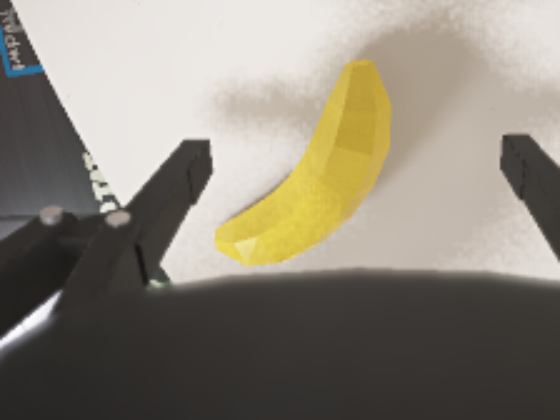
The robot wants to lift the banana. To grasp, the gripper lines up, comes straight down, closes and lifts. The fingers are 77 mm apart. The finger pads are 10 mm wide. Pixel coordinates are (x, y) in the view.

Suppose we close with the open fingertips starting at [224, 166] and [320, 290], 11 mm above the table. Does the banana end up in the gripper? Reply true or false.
true
